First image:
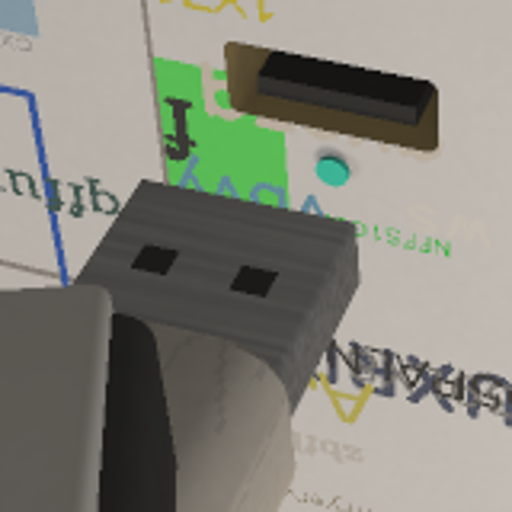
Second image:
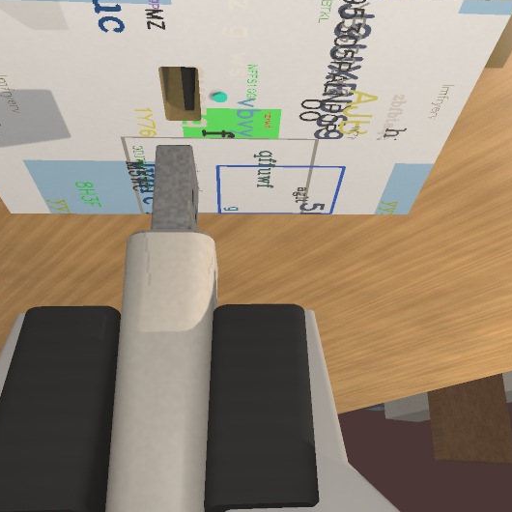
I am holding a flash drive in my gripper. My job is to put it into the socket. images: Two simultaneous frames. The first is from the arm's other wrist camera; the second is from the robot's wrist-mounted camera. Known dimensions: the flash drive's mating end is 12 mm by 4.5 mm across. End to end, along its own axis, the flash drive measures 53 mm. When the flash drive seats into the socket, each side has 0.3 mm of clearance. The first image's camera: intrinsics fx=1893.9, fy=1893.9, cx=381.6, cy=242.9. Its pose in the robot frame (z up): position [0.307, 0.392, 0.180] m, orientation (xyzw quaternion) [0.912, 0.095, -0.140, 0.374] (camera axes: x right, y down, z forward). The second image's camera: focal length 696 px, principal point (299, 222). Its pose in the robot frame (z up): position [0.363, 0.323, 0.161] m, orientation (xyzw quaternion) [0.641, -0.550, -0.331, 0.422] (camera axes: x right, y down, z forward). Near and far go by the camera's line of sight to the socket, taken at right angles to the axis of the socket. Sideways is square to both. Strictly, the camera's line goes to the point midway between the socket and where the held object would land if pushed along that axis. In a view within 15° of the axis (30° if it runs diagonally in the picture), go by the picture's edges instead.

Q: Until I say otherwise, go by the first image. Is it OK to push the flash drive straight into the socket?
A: Yes. It's lined up and straight, so guide it straight in.
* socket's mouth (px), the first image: (330, 96)
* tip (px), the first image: (251, 229)
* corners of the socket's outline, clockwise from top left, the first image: (222, 39), (438, 82), (437, 154), (229, 110)
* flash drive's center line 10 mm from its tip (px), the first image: (173, 362)
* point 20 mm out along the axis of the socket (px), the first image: (189, 343)
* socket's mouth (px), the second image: (181, 95)
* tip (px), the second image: (178, 167)
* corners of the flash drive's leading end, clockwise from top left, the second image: (155, 143), (192, 143), (198, 189), (166, 189)
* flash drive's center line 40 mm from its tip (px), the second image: (163, 491)
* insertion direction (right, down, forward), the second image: [-0.04, -0.90, 0.43]
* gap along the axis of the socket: 11.5 mm
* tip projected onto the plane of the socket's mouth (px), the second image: (181, 96)
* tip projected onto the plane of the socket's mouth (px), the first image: (327, 96)
